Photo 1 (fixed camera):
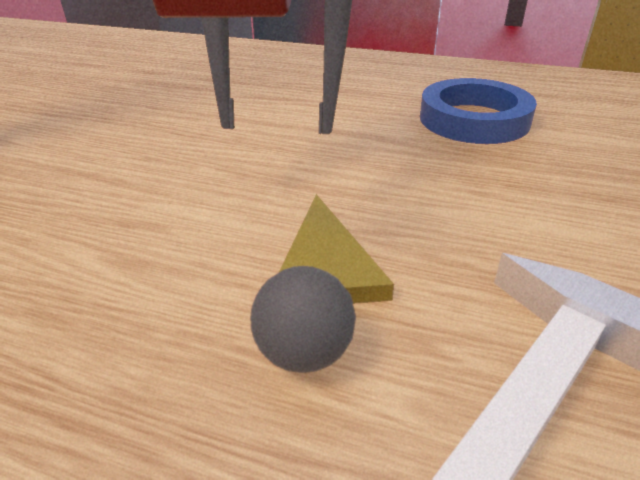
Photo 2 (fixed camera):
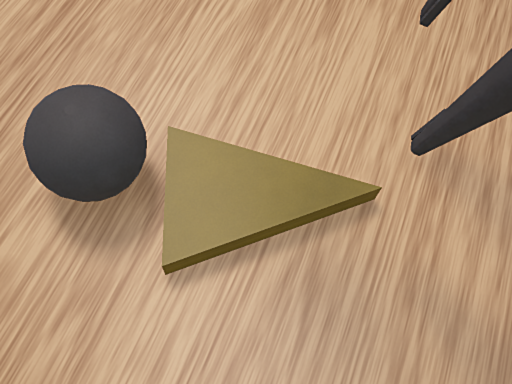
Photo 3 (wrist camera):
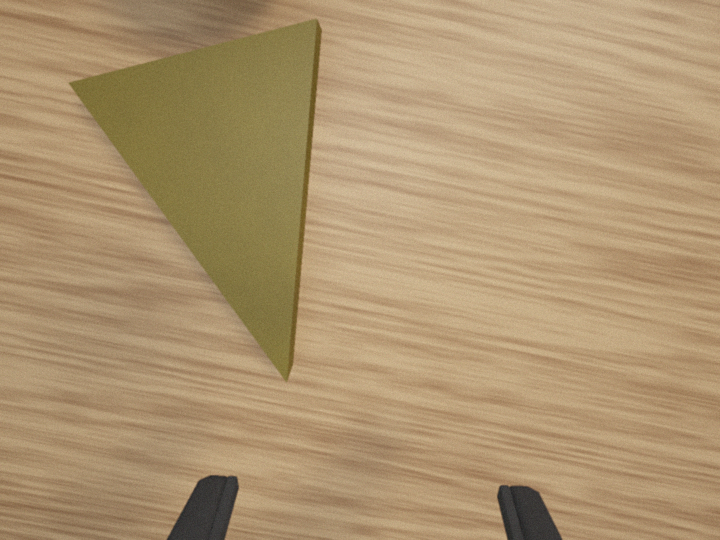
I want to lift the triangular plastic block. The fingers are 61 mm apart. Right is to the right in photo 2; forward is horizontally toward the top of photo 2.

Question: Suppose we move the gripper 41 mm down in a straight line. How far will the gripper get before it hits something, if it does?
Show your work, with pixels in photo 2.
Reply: Path of the gripper's tip: (419, 78) to (390, 131)
Height above the table: 63 mm to 22 mm
Nothing is in the way.
Answer: All the way
